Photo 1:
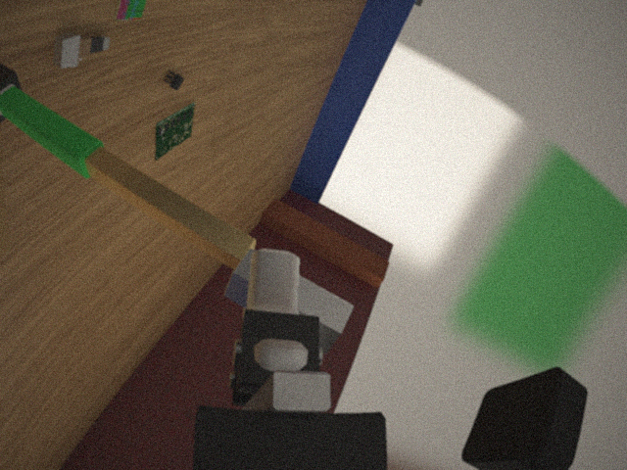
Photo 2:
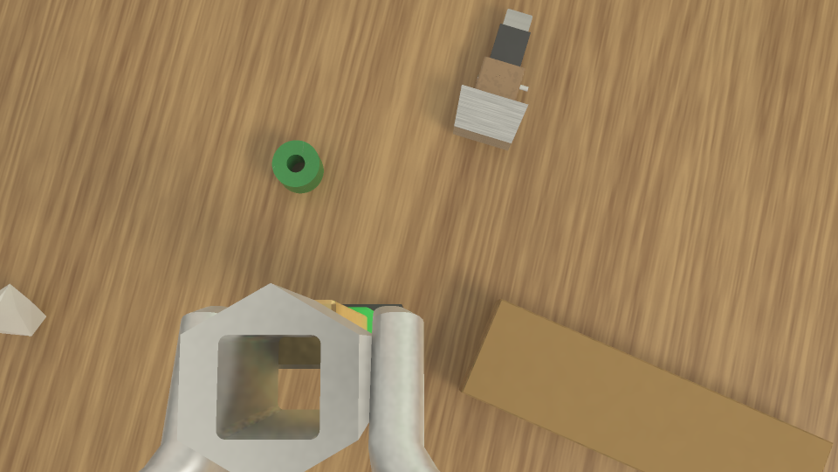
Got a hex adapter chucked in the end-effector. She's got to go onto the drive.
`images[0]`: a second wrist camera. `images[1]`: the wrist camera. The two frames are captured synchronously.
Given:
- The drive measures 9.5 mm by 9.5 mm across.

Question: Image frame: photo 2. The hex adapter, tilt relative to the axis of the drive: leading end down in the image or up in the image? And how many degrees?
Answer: 0.0 deg
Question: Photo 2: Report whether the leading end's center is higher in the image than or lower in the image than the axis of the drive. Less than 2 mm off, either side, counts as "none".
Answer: Lower
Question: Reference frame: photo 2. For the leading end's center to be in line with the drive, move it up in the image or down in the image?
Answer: Up
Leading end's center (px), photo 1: (239, 271)
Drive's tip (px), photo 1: (248, 256)
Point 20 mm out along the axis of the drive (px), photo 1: (300, 287)
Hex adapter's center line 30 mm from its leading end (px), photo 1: (319, 317)
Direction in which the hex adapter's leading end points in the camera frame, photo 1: [-0.87, -0.49, 0.05]
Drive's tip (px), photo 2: (300, 334)
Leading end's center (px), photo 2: (314, 373)
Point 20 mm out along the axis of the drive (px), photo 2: (278, 332)
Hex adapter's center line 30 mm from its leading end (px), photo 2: (280, 383)
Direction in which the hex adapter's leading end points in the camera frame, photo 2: [0.00, 0.12, 0.99]
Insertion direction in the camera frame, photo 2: [0.00, 0.12, 0.99]
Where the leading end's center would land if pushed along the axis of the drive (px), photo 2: (314, 373)
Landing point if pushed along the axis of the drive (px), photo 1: (239, 271)
